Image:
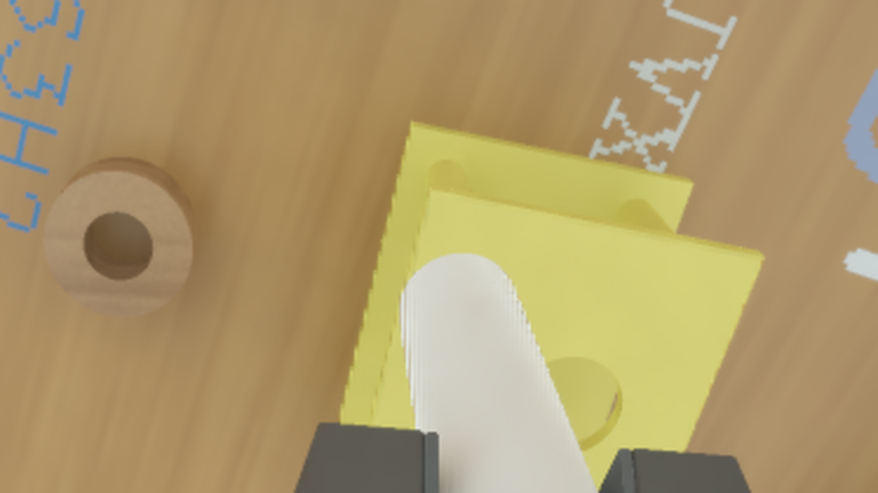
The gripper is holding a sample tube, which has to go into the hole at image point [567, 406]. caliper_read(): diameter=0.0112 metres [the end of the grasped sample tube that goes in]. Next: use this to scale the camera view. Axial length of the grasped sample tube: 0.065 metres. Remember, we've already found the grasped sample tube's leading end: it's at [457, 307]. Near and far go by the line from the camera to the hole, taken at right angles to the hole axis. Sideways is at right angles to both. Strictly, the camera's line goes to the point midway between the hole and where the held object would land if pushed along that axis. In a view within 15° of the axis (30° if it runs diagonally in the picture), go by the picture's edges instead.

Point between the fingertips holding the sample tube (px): [510, 487]
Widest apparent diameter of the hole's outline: 111 px
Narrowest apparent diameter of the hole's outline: 95 px
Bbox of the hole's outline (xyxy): [513, 356, 622, 454]
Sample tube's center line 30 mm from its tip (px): [495, 447]
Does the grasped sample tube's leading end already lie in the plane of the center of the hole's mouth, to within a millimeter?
No
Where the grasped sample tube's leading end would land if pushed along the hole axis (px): [445, 266]
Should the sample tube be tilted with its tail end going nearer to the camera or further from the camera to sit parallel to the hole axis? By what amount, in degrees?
0°
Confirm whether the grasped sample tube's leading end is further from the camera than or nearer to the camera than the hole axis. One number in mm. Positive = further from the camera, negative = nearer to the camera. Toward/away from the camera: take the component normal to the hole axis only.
-20
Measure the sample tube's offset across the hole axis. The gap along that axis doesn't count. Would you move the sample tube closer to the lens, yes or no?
No
